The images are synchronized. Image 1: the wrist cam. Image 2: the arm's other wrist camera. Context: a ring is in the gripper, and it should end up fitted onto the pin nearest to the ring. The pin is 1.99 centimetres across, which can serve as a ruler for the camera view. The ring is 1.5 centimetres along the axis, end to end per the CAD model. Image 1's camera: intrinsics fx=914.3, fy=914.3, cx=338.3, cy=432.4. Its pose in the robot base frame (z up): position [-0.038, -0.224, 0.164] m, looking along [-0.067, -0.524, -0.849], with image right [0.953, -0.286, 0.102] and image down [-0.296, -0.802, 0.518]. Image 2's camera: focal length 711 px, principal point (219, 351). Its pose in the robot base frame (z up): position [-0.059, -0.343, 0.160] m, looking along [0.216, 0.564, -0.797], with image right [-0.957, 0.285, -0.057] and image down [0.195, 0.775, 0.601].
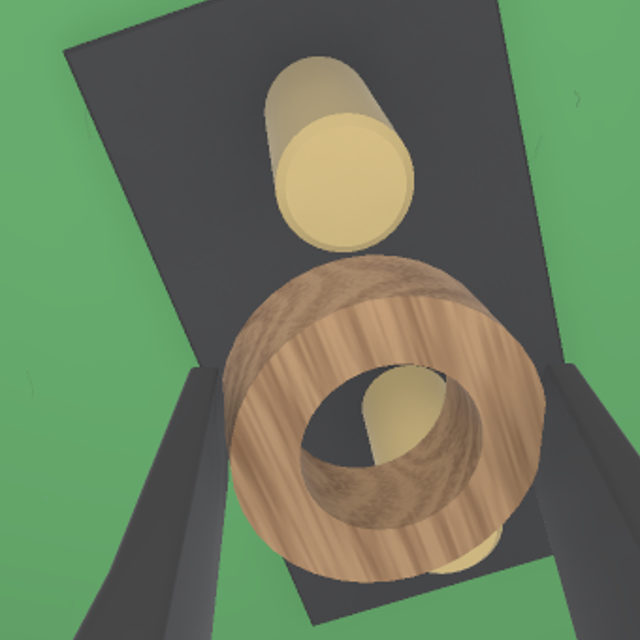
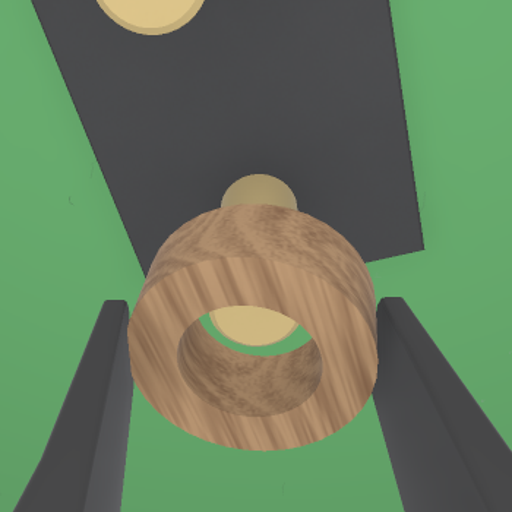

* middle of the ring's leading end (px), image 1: (365, 395)
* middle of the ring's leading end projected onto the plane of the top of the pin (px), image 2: (260, 229)

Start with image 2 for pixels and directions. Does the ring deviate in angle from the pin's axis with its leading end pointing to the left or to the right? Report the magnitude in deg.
right, 5 degrees

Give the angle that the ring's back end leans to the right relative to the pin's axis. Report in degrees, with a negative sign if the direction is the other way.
-5
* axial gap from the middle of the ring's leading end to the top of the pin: 2.6 cm
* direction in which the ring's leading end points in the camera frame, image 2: [0.14, -0.64, 0.76]
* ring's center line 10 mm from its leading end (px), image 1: (383, 431)
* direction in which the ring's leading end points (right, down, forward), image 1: [-0.19, -0.46, 0.87]
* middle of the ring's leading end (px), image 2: (259, 305)

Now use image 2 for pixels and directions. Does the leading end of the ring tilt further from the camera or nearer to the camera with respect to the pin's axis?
nearer
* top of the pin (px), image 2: (255, 311)
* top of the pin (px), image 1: (346, 188)
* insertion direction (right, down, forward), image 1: [-0.10, -0.52, 0.85]

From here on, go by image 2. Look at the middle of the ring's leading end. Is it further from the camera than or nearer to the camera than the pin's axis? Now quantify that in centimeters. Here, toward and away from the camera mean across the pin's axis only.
nearer, 1.9 cm

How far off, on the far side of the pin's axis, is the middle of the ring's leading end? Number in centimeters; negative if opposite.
-1.9
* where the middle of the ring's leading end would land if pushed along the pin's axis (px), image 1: (343, 311)
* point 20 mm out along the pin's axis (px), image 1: (364, 235)
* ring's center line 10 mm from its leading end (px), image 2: (252, 344)

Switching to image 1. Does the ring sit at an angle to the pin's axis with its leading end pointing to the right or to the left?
left
